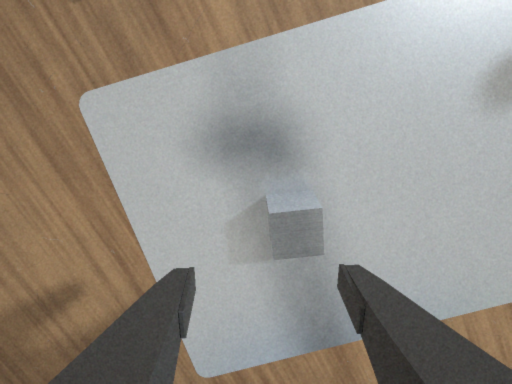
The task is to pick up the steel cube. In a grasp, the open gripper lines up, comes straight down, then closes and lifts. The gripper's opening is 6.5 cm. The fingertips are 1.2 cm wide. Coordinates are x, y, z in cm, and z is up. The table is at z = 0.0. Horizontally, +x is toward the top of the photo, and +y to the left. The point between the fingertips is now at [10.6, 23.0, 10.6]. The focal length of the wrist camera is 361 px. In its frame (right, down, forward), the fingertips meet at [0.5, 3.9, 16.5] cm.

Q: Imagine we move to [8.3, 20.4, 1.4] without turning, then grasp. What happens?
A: It's held firmly, and lifts cleanly.
